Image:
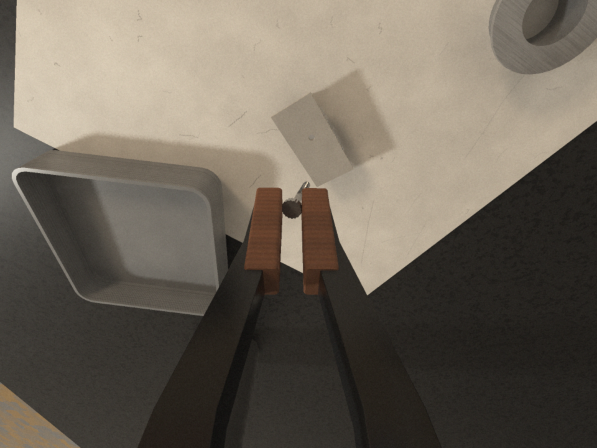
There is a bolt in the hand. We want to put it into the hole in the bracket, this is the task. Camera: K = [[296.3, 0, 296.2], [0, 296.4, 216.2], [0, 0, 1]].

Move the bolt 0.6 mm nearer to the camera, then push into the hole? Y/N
No. Tilt the bolt's rear end 11° to the right and 8° further from the camera, pivoting on its tip. Then make that move, and push it straight in.
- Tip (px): [306, 184]
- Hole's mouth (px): [311, 137]
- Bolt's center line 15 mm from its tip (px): [297, 199]
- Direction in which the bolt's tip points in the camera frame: [0.25, -0.45, 0.85]
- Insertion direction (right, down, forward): [0.08, -0.60, 0.80]
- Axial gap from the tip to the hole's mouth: 49.0 mm
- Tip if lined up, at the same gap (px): [306, 183]
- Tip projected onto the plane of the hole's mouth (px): [311, 138]
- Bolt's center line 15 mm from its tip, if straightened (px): [304, 205]
